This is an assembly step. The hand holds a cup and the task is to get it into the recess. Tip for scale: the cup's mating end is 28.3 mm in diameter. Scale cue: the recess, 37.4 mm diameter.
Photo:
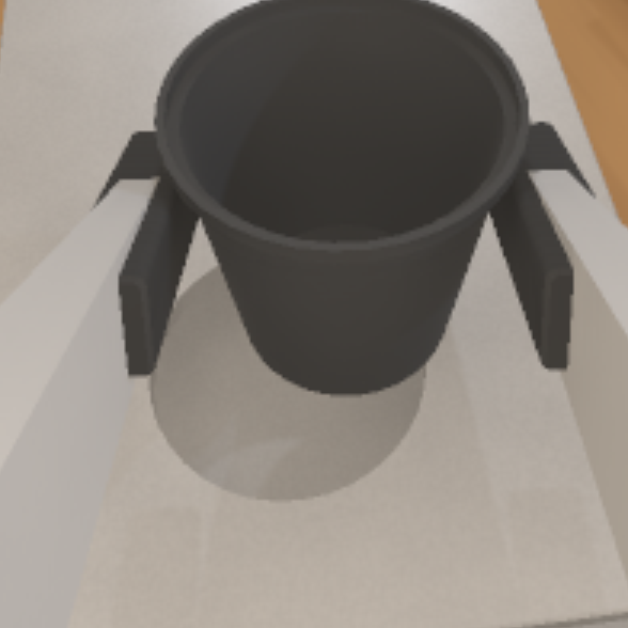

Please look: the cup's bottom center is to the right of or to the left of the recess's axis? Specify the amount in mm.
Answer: Right, 8.8 mm

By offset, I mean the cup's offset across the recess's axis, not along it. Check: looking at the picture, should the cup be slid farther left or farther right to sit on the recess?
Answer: Farther left

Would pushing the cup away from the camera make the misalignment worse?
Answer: Yes

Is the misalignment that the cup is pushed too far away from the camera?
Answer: Yes

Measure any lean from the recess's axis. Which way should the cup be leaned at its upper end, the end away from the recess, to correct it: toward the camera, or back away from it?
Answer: Toward the camera

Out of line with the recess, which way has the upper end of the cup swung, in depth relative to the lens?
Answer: Away from the lens

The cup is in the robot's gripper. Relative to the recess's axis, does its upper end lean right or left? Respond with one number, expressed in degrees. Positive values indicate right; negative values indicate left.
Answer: 1

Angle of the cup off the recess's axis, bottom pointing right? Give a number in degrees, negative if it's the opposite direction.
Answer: -1

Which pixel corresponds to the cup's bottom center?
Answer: (345, 303)

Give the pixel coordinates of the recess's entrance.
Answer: (287, 362)

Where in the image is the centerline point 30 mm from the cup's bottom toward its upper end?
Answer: (342, 156)

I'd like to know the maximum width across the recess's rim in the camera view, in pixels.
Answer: 278 px

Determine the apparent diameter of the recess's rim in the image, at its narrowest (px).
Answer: 252 px

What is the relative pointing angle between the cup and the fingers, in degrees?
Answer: 64°

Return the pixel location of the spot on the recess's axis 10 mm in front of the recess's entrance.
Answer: (281, 326)

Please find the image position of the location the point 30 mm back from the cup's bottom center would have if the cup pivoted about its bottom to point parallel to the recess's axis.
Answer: (337, 171)

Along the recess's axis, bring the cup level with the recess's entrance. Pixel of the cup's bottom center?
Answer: (345, 310)
